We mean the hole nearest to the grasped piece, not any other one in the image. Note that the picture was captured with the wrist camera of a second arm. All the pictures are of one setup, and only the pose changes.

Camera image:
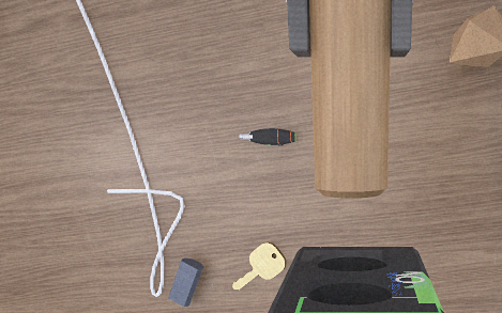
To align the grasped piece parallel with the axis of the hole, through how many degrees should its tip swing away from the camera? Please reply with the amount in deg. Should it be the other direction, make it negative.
0.0

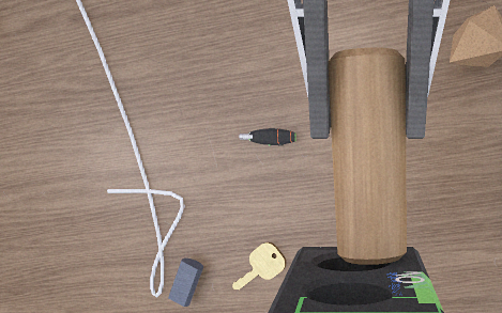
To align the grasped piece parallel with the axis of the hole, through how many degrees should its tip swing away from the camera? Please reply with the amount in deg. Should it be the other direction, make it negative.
+2.3
